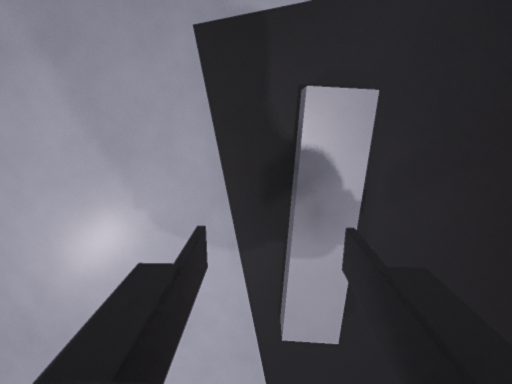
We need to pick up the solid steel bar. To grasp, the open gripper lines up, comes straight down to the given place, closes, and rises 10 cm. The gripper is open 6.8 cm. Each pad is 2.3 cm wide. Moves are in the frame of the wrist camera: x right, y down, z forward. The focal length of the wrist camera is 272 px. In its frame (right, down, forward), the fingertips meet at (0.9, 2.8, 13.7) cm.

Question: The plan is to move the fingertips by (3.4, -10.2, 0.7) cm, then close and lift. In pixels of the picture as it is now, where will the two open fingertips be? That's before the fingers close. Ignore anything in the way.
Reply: (272, 52) and (402, 52)

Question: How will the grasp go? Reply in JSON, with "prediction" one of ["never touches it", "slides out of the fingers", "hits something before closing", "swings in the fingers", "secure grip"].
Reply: {"prediction": "never touches it"}

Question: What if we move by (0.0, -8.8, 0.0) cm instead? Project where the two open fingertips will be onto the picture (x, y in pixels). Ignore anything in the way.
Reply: (207, 72) and (342, 72)
